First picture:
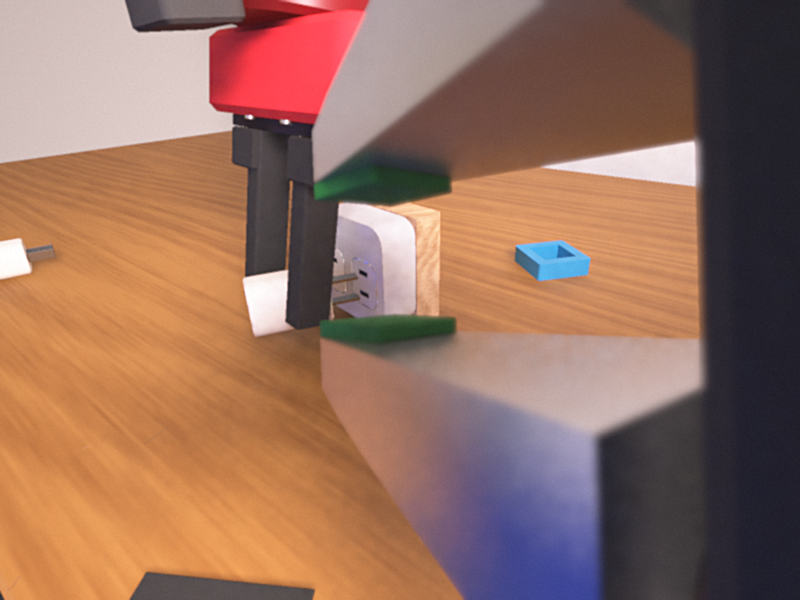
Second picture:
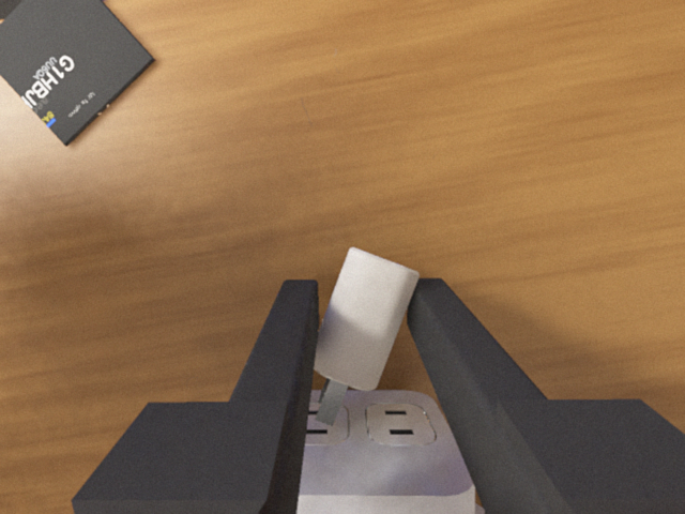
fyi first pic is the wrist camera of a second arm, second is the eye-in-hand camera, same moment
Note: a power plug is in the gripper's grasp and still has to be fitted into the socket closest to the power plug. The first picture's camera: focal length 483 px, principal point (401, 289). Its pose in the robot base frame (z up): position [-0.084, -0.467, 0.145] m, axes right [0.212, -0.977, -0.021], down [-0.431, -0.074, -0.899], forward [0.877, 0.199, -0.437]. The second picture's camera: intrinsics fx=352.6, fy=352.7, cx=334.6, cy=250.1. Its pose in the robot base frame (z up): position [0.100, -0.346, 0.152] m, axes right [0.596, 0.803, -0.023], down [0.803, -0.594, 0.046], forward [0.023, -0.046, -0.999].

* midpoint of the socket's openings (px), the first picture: (363, 283)
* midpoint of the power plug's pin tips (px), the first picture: (358, 286)
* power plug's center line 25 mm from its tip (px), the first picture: (313, 294)
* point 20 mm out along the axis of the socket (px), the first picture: (333, 295)
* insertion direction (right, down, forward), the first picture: [0.75, -0.31, 0.59]
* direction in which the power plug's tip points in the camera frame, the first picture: [0.94, -0.19, 0.30]
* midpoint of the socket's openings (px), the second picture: (317, 421)
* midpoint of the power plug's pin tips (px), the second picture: (324, 413)
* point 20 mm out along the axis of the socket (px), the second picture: (316, 366)
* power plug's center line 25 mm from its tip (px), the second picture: (349, 348)
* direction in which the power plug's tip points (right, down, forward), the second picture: [-0.35, 0.94, 0.03]
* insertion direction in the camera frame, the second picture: [0.01, 1.00, 0.05]
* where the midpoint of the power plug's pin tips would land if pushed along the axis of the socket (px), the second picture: (324, 419)
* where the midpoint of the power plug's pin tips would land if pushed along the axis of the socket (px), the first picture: (361, 285)
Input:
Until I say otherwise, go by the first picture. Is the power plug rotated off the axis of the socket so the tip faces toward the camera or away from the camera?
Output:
toward
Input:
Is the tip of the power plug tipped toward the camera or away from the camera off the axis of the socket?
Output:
toward
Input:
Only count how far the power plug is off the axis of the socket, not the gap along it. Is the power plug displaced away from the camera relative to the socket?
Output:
Yes
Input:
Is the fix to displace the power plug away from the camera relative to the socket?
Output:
No
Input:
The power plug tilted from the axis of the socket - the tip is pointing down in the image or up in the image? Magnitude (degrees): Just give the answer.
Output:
9° down
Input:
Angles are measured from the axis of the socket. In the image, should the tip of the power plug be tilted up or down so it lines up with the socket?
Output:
up
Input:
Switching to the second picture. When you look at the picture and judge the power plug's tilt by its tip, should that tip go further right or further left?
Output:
The tip should go further right.
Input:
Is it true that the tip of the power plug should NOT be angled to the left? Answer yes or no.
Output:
yes
